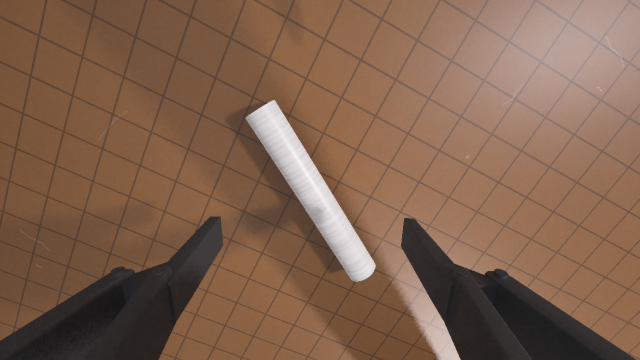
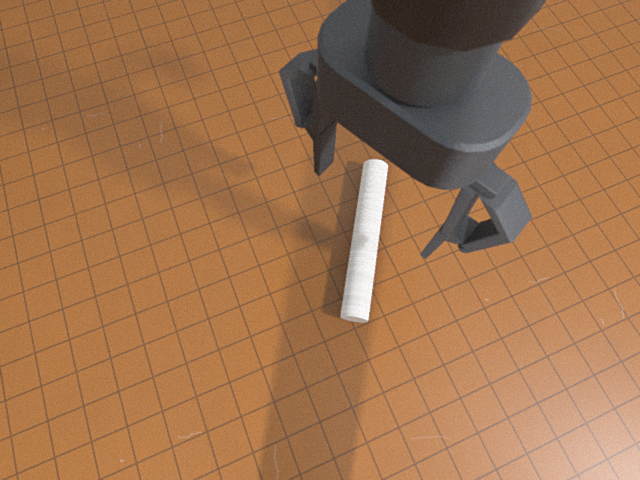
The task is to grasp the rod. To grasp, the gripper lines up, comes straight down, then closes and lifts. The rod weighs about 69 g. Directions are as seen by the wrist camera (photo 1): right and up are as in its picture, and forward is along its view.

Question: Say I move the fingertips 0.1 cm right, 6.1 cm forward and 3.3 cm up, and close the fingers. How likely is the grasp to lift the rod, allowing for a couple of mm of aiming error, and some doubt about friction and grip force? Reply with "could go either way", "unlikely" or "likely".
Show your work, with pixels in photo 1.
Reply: Open fingertips: (250, 175) and (381, 176)
Their height above the table: 0.8 cm
Way in: clear.
The fingers overlap it by 1.7 cm from their tips.
Width at the pads: 3.7 cm
Once gripped, the pads press on it head-on.
Weight: about 69 g
Center of mass: (315, 197), 1.9 cm horizontally from the middle of where it's gripped
The pads can hold that.
Answer: likely
